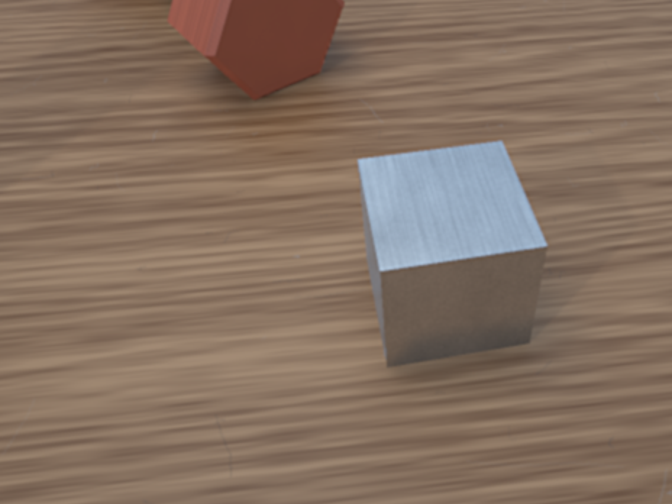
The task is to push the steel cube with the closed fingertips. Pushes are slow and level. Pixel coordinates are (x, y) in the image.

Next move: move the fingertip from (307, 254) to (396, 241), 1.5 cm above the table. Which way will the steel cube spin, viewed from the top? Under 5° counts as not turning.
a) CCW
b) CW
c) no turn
b

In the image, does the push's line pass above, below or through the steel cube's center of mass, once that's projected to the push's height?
Above it

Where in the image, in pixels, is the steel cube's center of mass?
(445, 253)

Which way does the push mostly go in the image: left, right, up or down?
right
